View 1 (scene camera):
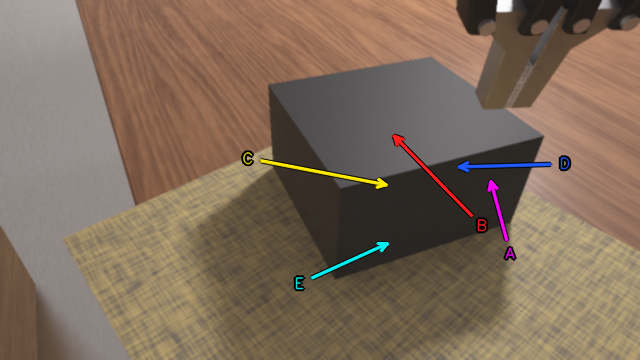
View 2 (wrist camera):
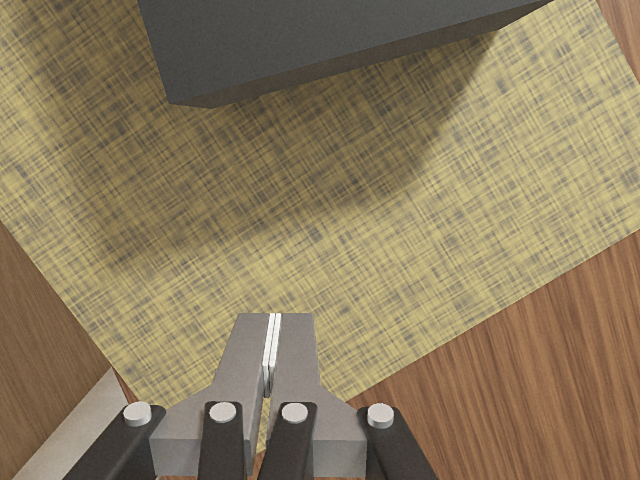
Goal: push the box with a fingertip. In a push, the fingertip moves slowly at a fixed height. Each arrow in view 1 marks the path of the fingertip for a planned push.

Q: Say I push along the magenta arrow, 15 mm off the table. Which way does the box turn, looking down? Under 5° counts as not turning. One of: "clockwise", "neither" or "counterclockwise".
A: counterclockwise
